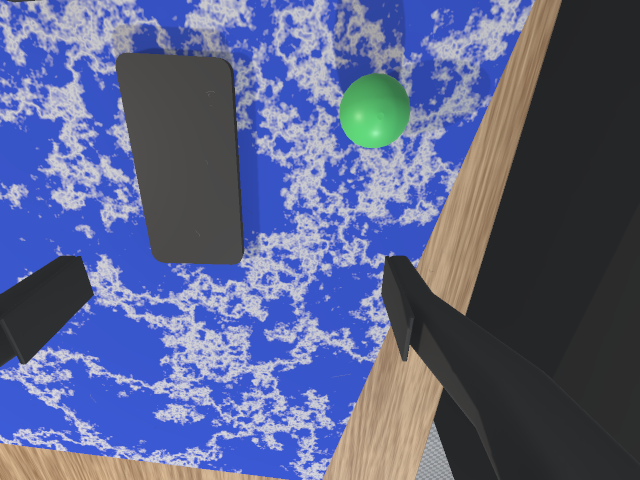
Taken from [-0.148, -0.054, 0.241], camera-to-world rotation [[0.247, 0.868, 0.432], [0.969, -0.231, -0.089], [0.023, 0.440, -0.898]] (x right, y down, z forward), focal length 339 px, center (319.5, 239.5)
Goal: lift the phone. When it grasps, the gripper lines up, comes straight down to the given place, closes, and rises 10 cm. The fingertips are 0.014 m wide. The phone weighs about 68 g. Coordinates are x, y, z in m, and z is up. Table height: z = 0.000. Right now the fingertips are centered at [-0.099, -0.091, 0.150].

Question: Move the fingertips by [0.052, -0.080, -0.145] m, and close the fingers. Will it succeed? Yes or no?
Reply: Yes
